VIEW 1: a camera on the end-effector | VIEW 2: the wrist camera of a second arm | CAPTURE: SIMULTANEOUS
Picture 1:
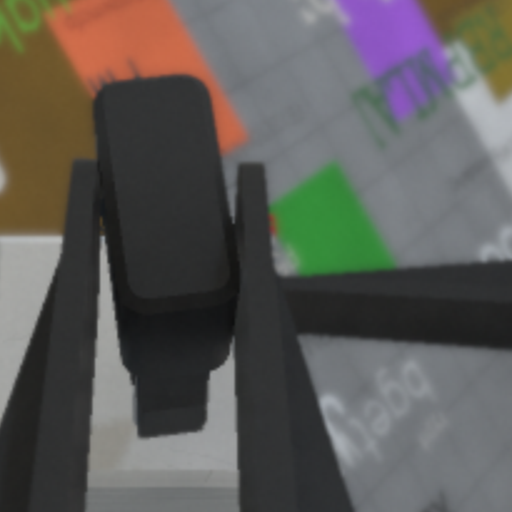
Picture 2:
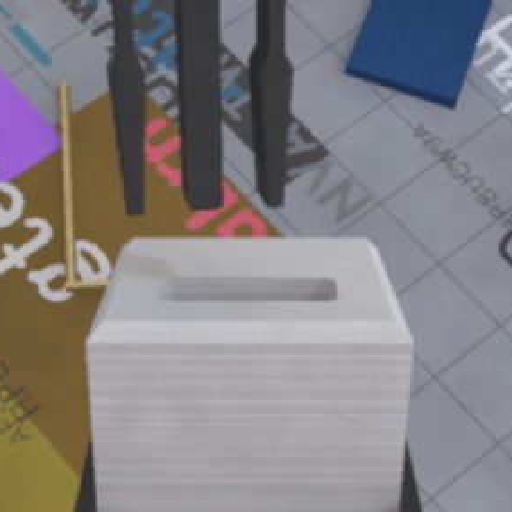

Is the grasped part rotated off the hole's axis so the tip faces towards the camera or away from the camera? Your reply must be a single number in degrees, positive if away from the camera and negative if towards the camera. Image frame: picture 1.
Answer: 1
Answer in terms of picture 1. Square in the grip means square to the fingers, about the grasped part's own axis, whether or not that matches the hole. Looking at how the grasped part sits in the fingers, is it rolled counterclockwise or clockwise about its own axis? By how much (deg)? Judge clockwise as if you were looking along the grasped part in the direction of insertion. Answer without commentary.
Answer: Counterclockwise, 9 degrees
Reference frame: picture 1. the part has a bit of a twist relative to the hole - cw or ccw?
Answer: ccw
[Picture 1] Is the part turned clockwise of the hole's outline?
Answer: No.
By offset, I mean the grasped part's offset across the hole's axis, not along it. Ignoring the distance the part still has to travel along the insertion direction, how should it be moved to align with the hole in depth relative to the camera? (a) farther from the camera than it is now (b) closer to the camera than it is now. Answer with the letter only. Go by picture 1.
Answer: a
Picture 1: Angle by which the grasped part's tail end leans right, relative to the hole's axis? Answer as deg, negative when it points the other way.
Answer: 3
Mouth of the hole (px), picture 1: (170, 354)
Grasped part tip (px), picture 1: (161, 367)
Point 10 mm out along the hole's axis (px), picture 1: (167, 325)
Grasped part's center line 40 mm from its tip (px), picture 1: (164, 229)
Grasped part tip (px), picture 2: (202, 201)
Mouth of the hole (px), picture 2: (247, 288)
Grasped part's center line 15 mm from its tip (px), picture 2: (197, 49)
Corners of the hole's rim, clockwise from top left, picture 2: (161, 276), (334, 277), (340, 301), (155, 301)
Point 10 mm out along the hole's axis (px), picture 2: (248, 195)
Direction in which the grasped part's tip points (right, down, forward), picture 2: [0.02, 0.85, 0.53]
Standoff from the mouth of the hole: 9.2 mm
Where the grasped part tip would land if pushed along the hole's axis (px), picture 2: (203, 286)
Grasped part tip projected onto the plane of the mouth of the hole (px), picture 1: (164, 392)
